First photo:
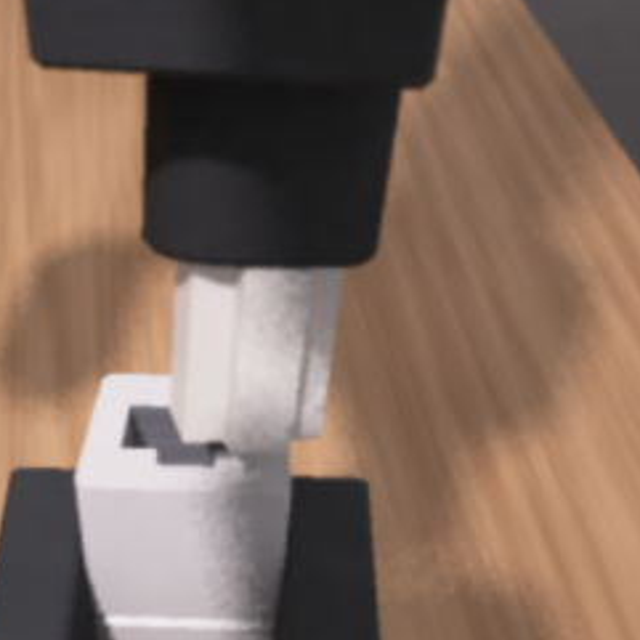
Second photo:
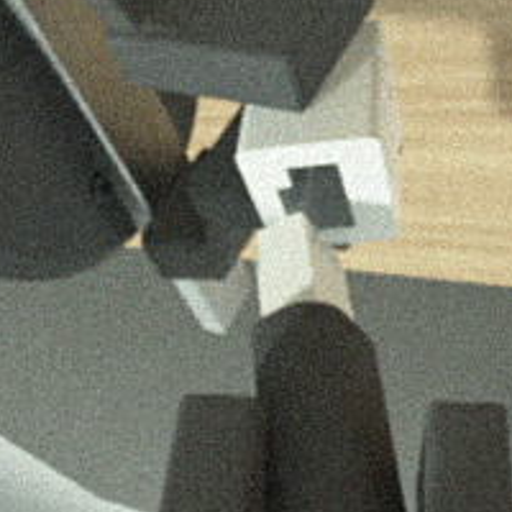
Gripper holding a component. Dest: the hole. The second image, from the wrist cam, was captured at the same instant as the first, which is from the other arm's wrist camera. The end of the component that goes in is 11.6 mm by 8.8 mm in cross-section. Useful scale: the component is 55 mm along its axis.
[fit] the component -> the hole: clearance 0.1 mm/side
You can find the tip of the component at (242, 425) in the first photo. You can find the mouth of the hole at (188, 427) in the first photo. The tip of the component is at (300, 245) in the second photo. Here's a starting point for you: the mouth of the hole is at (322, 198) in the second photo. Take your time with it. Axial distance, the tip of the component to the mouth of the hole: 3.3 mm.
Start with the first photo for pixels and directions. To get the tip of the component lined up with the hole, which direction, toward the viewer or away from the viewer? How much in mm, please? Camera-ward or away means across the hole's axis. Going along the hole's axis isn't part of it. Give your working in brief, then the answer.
The first photo: leading end at (242, 425), hole at (188, 427)
The second photo: leading end at (300, 245), hole at (322, 198)
Let g be the gap along the axis, d the offset away from the first photo's camera, and s the offset to the right in the first photo
s ≈ 4.8 mm
In the first photo it looks 0.2 mm out along the axis: 0.81 g + 0.59 d - 0.02 s = 0.2
In the second photo it looks -2.2 mm across the axis (right is positive): 0.95 d + 0.32 s = -2.2
Solving: g = 3.2 mm, d = -3.9 mm
So: Away, 3.9 mm
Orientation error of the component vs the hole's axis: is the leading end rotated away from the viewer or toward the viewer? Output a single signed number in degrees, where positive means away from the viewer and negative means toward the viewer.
-11
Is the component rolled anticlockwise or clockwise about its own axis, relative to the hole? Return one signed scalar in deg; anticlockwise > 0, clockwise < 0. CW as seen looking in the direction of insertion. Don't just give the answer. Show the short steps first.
Across its leading end, its midline runs from (176, 427) to (306, 422)
Matched to the hole, that would run from (175, 420) to (310, 430)
So it's rolled about 14° anticlockwise
So: 14
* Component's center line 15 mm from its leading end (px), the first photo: (258, 249)
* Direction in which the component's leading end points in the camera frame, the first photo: [-0.07, 0.90, 0.43]
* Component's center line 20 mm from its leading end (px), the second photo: (319, 374)
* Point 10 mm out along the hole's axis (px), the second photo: (316, 259)
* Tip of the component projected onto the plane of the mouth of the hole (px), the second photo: (302, 226)
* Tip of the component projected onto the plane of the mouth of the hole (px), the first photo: (241, 455)
